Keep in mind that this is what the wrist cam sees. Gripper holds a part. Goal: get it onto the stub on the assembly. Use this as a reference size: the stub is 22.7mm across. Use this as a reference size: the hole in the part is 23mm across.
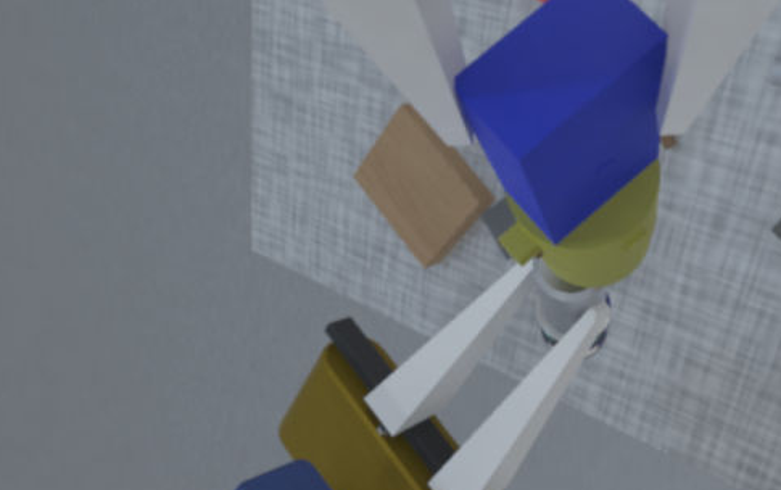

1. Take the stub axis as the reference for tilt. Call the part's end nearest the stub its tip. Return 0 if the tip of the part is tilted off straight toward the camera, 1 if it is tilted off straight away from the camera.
1
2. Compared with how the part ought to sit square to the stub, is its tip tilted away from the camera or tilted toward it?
Away from the camera
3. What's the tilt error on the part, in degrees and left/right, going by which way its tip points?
5° right
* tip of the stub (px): (570, 262)
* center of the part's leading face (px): (593, 232)
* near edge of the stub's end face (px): (570, 293)
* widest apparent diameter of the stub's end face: 64 px
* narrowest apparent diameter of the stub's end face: 60 px
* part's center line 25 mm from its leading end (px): (586, 197)
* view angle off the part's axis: 18 degrees
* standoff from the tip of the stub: 24 mm
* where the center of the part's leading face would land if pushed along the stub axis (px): (592, 262)
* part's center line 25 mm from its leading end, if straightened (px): (595, 190)
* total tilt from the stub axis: 6 degrees
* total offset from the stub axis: 6 mm
